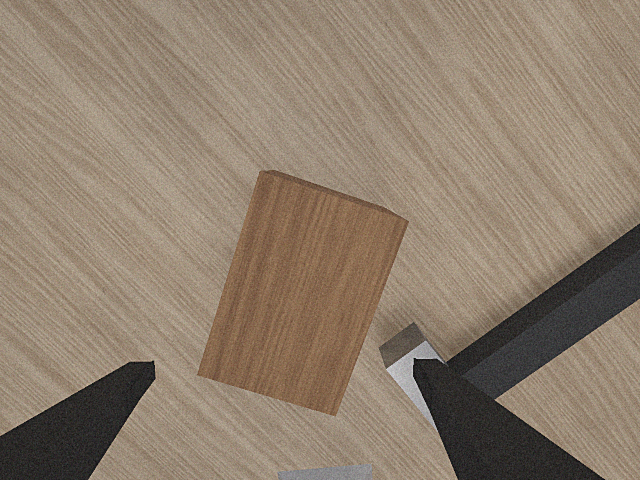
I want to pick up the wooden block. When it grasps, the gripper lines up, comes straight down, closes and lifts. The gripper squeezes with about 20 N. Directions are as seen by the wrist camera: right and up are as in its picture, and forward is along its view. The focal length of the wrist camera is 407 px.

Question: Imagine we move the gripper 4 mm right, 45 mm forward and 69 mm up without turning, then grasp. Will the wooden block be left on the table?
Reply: Yes.

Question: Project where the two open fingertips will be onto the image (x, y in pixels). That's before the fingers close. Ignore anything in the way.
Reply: (205, 177) and (397, 176)

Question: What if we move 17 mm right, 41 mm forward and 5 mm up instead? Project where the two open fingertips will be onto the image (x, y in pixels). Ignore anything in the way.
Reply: (233, 326) and (430, 324)

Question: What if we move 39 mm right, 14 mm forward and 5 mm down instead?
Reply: (280, 369) and (512, 367)

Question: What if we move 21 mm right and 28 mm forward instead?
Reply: (237, 347) and (450, 345)
